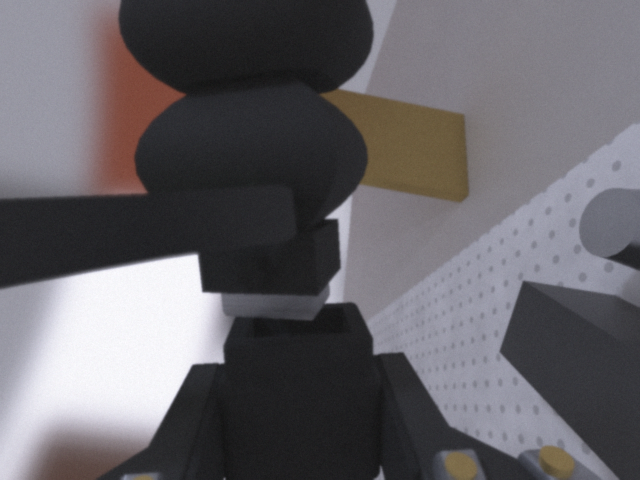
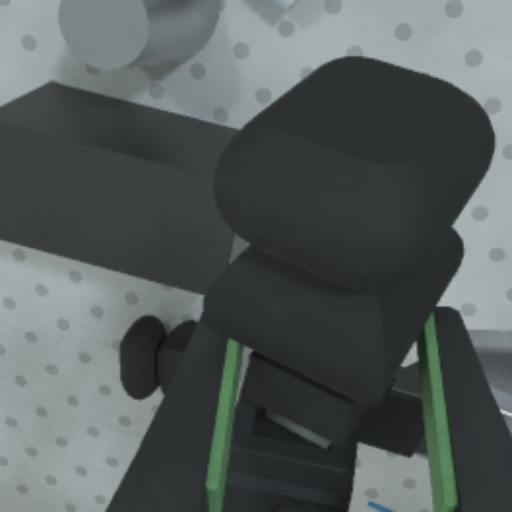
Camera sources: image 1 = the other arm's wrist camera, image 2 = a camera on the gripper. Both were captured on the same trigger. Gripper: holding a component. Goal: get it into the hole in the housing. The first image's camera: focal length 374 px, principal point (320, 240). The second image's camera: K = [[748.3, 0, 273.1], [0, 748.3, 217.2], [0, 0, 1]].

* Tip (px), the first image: (279, 307)
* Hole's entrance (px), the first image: (298, 321)
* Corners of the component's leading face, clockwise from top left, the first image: (226, 316), (252, 296), (328, 299), (312, 320)
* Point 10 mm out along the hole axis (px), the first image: (296, 279)
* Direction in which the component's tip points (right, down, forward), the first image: [0.06, 0.98, 0.17]
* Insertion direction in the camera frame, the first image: [0.03, 0.99, 0.17]
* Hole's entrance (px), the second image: (299, 397)
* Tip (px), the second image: (319, 399)
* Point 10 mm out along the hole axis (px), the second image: (304, 363)
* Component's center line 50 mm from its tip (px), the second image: (355, 191)
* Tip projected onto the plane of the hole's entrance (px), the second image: (316, 416)
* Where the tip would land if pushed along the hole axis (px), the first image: (280, 329)
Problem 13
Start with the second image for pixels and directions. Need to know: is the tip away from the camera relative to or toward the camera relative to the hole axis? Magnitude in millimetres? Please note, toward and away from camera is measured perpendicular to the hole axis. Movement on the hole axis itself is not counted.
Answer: Toward, 4.1 mm
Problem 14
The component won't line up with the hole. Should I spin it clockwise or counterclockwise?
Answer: Spin it 19° counterclockwise.
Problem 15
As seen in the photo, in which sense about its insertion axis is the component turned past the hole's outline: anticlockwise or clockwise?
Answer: clockwise
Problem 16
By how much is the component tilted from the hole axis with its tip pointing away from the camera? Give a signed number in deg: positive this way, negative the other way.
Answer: 2
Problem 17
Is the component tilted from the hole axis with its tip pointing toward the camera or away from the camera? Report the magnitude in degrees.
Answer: Away, 2 degrees
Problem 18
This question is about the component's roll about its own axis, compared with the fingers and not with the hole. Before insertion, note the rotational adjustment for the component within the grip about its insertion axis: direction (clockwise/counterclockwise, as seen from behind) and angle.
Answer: Counterclockwise, 26°
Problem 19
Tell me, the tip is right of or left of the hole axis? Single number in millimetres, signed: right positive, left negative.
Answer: 4.0
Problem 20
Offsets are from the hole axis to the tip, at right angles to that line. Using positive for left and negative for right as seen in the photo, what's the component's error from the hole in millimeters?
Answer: -4.0 mm
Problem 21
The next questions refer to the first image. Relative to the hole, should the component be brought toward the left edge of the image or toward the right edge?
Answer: It should be brought toward the right edge.
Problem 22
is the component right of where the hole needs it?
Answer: no
